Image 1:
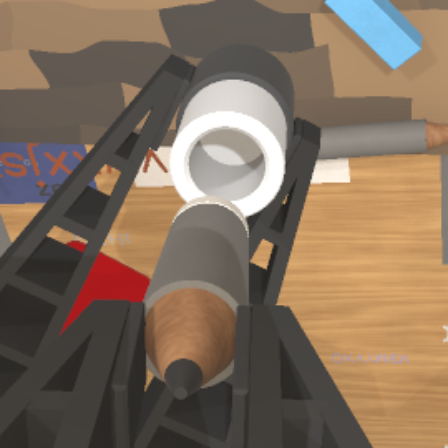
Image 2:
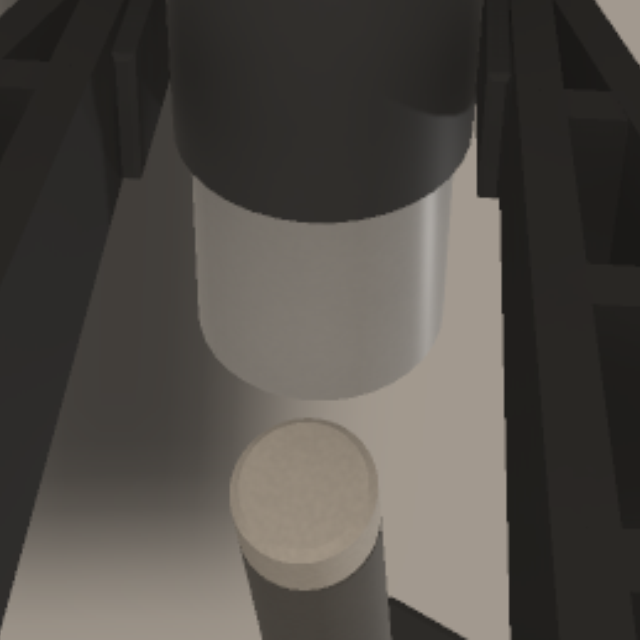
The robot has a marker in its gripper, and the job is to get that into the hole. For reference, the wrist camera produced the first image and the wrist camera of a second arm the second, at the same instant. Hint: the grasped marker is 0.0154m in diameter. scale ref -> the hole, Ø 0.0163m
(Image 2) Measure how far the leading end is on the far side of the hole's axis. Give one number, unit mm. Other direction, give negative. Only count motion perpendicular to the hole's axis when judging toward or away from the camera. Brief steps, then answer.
Image 2: leading end at (303, 483), hole at (321, 305)
Image 1: leading end at (209, 233), hole at (226, 167)
Let g be the gap along the axis, d the offset away from image 2's camera, and s the offset to the right in image 2
s ≈ -1.7 mm
In image 2 it looks 17.7 mm out along the axis: 0.69 g - 0.73 d - 0.01 s = 17.7
In image 1 it looks 13.3 mm out along the axis: 0.37 g - 0.87 d - 0.32 s = 13.3
Solving: g = 18.4 mm, d = -6.8 mm
=> -6.8

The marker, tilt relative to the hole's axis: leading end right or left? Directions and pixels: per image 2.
left

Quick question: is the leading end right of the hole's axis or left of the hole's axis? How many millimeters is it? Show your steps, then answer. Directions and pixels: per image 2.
Leading end at (303, 483), hole at (321, 305)
Gap along the axis ≈ 18.6 mm
Pushed straight in, it lands at (303, 358)
Its miss has a component of 17.5 px left
Scale that way ≈ 10.2 px/mm
Offset = 17.5 / 10.2 = 1.7 mm
=> left, 1.7 mm

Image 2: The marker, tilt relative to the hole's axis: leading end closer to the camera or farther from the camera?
closer

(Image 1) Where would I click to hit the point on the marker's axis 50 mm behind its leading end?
(196, 304)

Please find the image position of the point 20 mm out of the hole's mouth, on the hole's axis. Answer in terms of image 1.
(219, 205)

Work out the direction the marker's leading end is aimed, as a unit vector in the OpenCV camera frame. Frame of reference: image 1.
[0.02, -0.23, 0.97]

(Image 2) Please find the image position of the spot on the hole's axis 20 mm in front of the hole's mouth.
(319, 438)

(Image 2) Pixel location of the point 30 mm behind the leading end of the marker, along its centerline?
(321, 599)

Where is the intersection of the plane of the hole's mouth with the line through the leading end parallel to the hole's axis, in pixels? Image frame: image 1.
(217, 196)

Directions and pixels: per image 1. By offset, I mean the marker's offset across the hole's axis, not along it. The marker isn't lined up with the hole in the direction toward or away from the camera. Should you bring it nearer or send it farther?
Nearer
